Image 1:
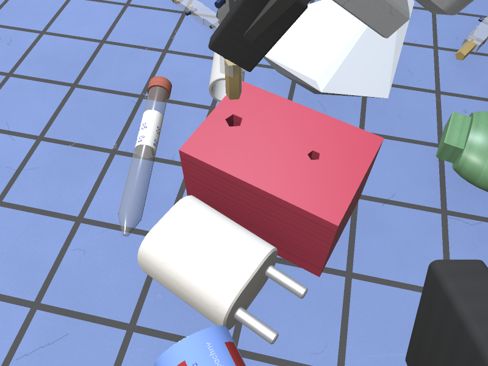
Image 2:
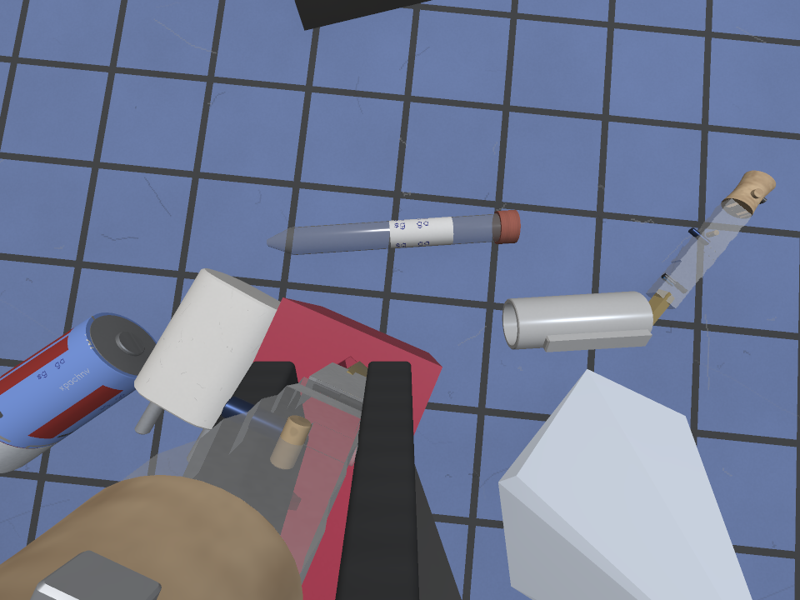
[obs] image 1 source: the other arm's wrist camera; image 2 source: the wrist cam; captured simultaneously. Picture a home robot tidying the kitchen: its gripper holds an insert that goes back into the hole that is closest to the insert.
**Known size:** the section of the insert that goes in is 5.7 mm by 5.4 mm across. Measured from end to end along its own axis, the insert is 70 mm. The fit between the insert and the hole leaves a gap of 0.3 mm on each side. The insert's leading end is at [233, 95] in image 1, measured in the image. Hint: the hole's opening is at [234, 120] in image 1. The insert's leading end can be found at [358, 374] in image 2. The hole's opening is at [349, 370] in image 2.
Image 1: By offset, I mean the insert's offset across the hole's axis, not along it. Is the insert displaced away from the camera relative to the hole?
Yes
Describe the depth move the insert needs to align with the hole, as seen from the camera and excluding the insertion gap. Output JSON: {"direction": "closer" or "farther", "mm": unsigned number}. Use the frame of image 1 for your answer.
{"direction": "closer", "mm": 3.5}
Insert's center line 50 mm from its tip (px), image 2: [254, 494]
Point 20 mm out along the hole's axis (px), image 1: [233, 79]
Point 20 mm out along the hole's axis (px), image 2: [331, 385]
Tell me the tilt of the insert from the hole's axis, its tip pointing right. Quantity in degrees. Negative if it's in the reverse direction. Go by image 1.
0
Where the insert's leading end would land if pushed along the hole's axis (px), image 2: [363, 368]
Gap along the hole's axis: 9.6 mm
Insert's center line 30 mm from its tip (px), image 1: [232, 22]
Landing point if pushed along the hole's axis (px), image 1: [234, 113]
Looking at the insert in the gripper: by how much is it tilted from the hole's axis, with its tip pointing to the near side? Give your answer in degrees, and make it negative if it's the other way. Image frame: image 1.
0
